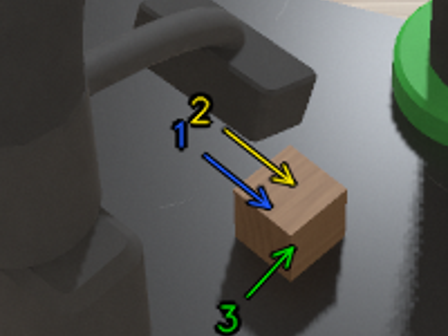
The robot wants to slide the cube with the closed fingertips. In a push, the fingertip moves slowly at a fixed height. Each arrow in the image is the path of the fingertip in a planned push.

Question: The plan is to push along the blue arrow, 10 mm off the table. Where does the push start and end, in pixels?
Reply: From [205, 155] to [269, 206]

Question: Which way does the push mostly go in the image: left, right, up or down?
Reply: right

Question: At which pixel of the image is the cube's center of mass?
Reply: [290, 213]

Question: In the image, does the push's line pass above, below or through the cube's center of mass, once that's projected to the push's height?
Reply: Through it

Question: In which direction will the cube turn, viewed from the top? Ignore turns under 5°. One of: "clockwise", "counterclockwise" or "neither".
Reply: neither
